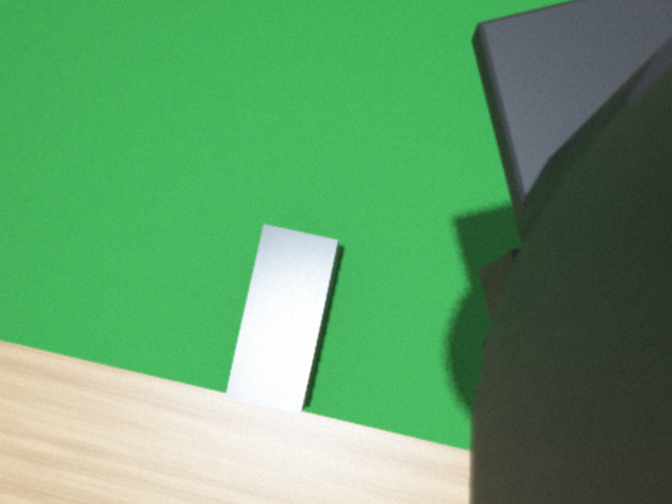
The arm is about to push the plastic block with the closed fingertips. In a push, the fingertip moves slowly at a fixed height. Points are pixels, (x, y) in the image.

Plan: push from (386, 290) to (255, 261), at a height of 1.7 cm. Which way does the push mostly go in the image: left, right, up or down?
left

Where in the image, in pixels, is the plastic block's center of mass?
(285, 319)

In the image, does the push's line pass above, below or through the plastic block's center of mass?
Above it

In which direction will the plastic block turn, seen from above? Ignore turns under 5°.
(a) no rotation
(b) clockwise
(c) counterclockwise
c
